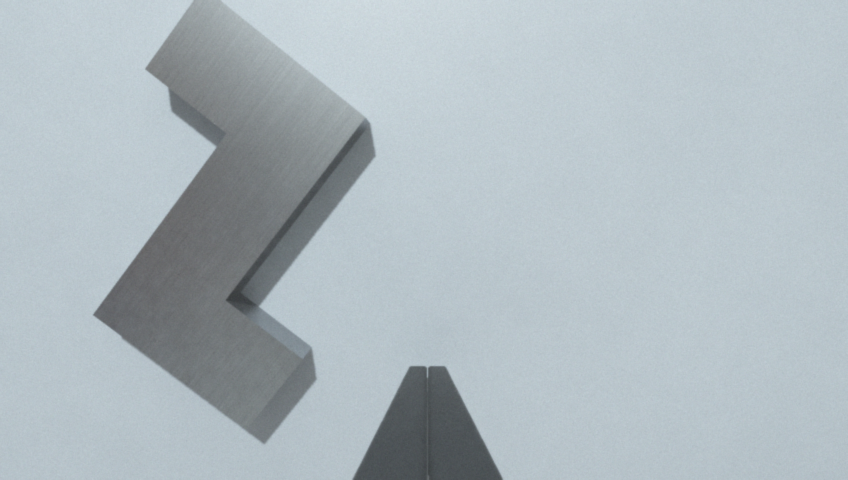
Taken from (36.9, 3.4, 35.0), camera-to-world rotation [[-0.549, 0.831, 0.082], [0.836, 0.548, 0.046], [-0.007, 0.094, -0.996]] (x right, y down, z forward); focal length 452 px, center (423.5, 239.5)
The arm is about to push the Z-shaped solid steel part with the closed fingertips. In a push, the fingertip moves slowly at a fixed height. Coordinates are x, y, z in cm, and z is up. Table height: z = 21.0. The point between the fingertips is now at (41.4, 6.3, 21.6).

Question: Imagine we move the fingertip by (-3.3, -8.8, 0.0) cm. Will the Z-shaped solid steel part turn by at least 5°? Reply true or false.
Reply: true
